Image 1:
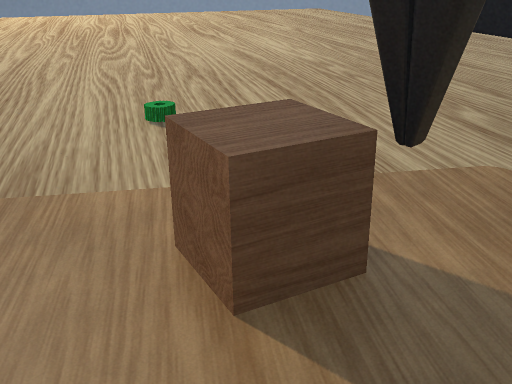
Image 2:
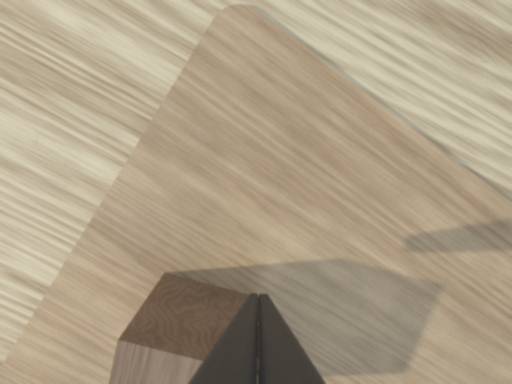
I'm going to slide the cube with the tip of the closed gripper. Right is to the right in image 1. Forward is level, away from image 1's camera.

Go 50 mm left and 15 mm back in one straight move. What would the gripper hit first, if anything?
The cube
